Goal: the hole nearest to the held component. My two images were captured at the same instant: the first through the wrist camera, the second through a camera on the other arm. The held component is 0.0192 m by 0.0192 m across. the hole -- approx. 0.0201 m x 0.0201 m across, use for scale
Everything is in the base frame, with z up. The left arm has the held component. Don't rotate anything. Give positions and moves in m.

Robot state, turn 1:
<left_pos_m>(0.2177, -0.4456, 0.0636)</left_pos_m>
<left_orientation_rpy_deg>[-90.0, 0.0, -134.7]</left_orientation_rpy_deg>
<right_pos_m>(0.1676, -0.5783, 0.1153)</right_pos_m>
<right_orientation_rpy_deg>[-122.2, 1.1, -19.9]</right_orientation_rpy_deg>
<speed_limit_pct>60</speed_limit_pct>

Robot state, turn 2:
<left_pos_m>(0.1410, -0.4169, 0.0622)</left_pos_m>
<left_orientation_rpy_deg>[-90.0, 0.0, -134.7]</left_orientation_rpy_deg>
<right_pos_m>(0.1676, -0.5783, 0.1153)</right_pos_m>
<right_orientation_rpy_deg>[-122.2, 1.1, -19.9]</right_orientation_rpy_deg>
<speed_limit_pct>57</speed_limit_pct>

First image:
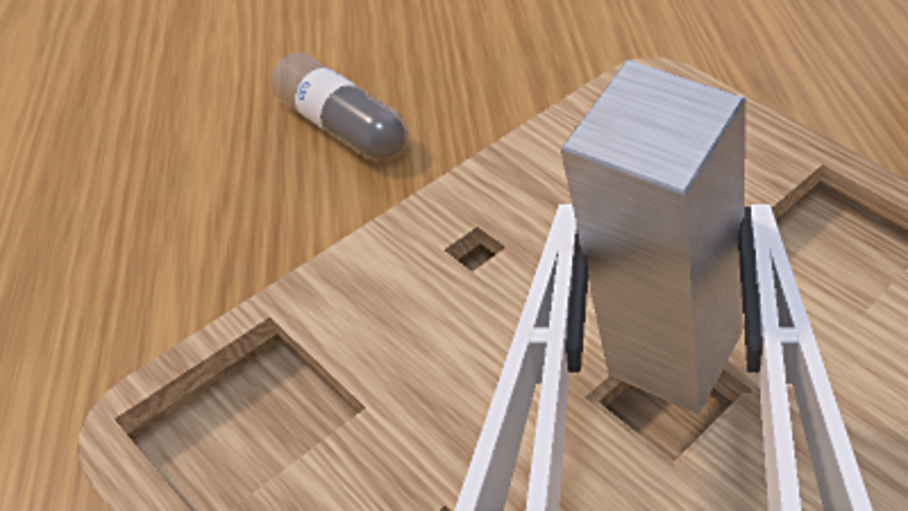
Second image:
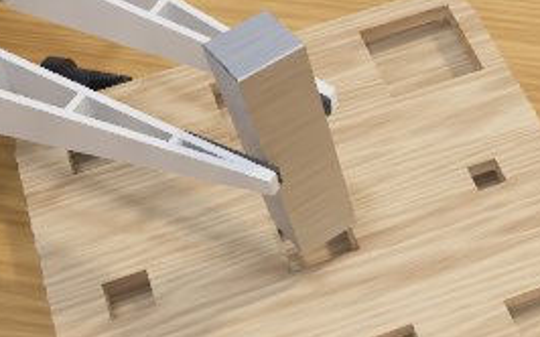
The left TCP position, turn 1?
(0.2177, -0.4456, 0.0636)
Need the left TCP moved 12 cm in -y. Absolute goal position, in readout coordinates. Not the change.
(0.1410, -0.5369, 0.0622)
